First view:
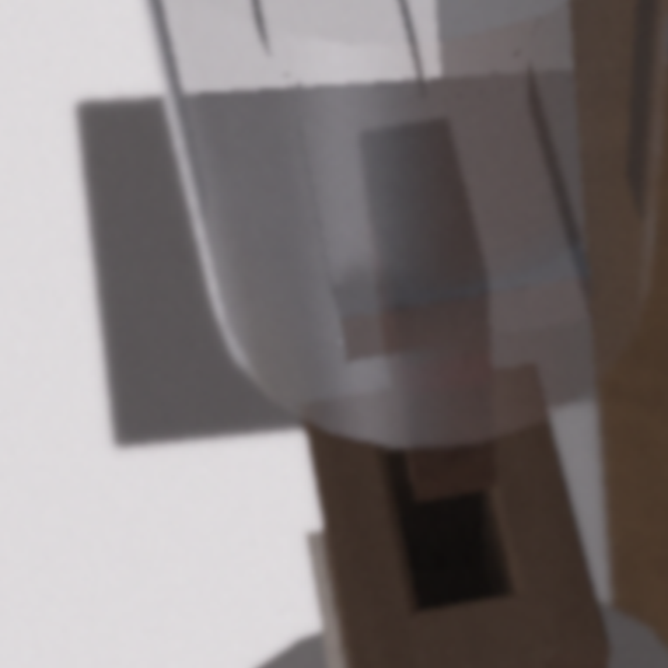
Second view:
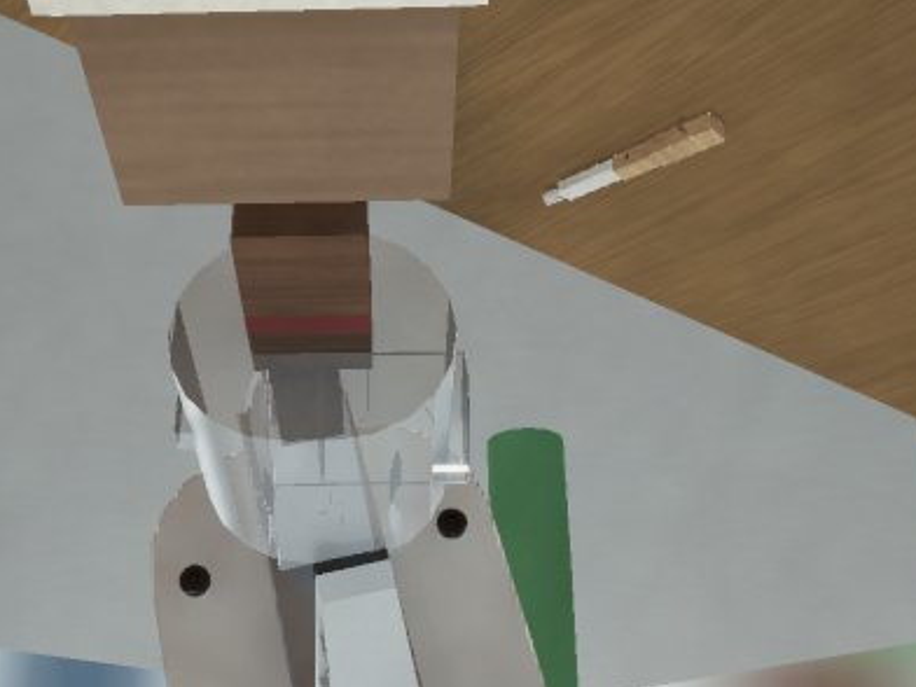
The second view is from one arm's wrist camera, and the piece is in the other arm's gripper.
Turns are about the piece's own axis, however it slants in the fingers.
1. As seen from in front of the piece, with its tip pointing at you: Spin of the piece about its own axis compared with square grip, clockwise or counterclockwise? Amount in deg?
Clockwise, 13 degrees

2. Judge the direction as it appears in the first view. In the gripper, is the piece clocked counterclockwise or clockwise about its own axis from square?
Counterclockwise

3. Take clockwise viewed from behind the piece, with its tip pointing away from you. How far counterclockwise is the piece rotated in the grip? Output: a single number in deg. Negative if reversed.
13
